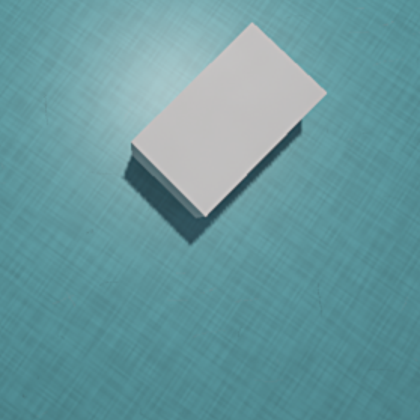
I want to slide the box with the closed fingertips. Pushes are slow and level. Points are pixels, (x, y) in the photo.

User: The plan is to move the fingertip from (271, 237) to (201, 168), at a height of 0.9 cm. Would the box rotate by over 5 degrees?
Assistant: Yes
